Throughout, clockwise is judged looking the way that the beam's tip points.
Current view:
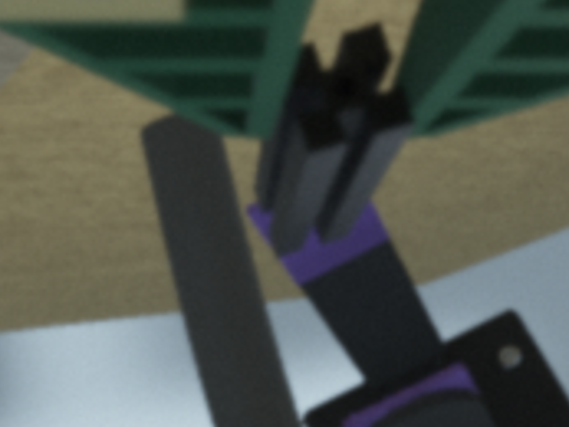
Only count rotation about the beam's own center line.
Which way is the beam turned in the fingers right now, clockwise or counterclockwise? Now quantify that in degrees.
17° counterclockwise
